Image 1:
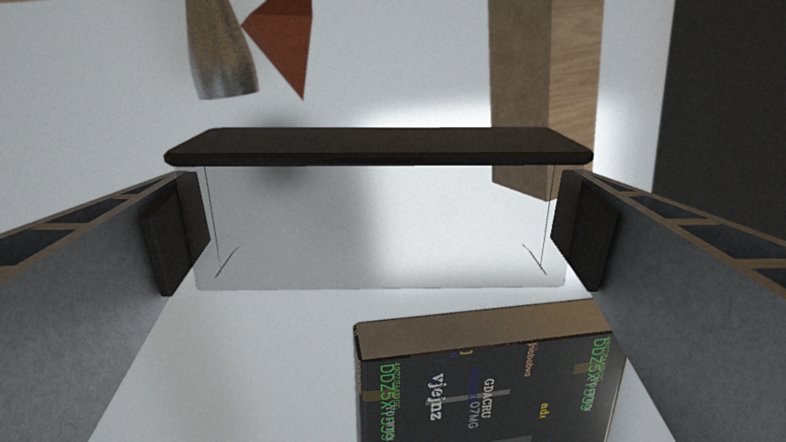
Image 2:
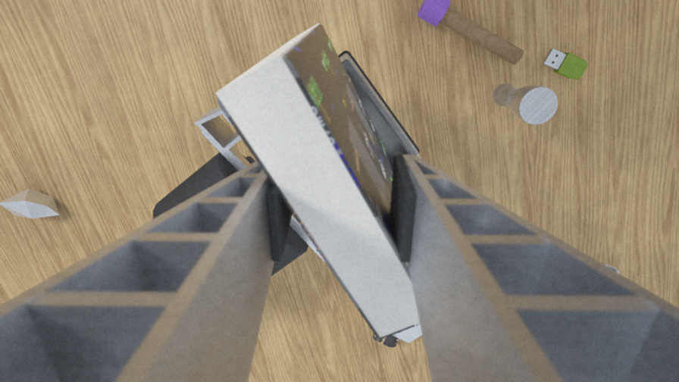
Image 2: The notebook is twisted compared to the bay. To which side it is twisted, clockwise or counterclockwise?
Clockwise

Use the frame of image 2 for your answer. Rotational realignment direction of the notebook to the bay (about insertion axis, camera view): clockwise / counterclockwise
counterclockwise

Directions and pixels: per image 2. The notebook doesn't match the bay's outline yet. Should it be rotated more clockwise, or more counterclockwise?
It should be rotated more counterclockwise.

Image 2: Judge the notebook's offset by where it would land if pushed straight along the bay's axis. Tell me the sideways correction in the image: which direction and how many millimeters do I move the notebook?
Right, 18 mm

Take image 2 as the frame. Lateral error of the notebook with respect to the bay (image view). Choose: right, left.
Left

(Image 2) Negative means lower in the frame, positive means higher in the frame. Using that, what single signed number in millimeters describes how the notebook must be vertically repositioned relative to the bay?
-23 mm

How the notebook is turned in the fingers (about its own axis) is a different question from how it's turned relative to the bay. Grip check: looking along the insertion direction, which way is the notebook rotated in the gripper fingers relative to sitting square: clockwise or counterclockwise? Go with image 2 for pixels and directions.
Counterclockwise

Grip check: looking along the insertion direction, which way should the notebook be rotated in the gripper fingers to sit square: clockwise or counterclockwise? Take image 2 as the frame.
Clockwise
